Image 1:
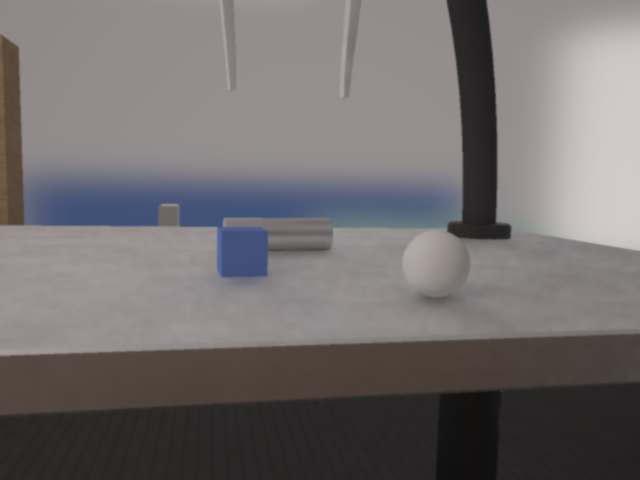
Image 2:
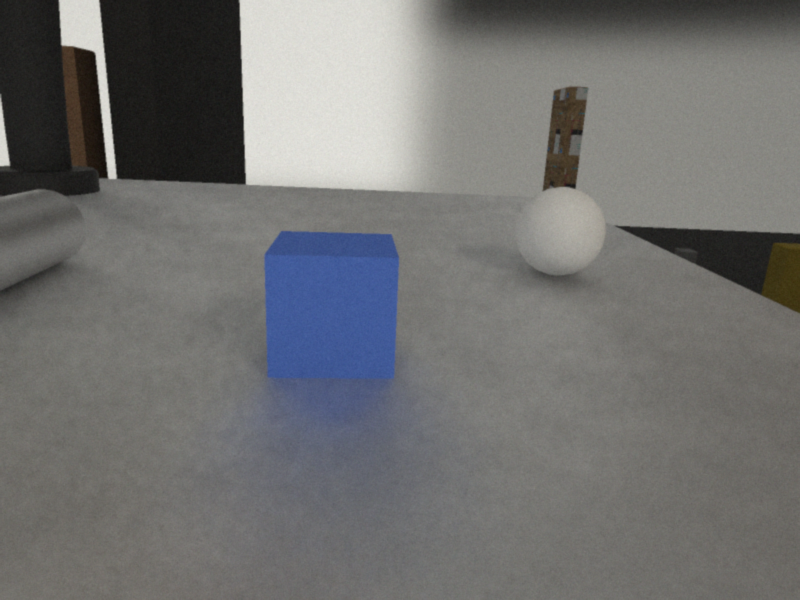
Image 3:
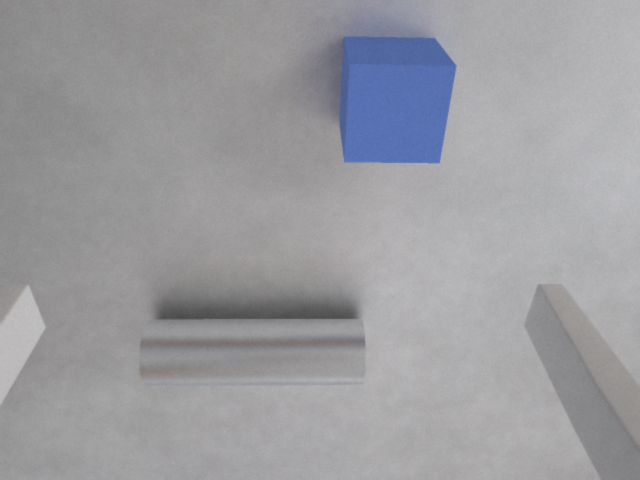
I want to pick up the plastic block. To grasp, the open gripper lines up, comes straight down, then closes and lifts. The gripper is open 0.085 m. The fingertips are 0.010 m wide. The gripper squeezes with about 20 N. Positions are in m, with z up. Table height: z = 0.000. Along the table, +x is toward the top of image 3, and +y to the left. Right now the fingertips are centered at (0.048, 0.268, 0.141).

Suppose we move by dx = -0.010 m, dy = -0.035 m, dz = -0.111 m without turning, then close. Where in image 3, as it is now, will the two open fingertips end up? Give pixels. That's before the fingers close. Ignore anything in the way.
(276, 114) and (511, 116)

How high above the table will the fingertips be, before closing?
0.030 m

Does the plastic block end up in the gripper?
Yes.
